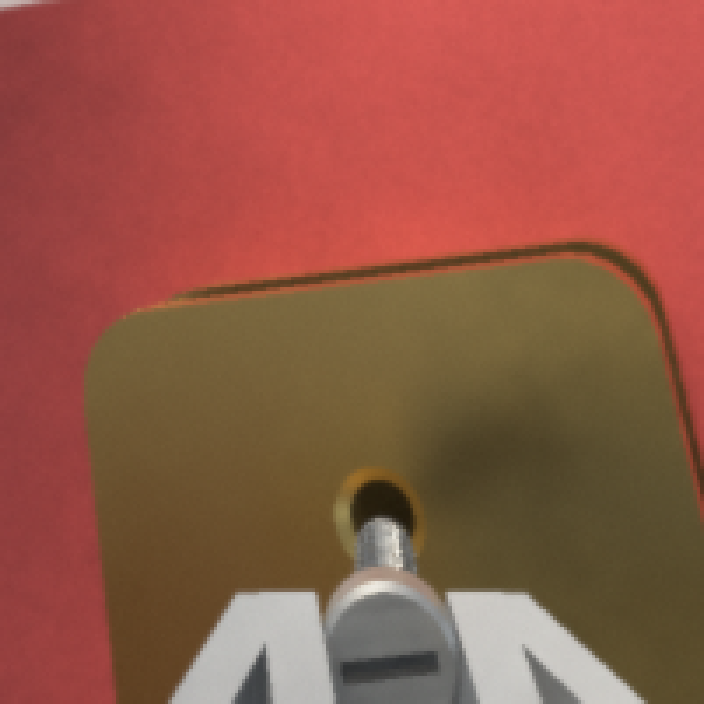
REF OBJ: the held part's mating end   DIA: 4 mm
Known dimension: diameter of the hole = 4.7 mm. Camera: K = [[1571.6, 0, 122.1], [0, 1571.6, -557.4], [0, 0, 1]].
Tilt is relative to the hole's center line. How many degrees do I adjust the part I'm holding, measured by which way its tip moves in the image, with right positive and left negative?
11°

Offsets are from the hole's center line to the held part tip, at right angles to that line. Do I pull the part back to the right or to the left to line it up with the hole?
left

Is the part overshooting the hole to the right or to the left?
right

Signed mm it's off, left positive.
-2.3 mm
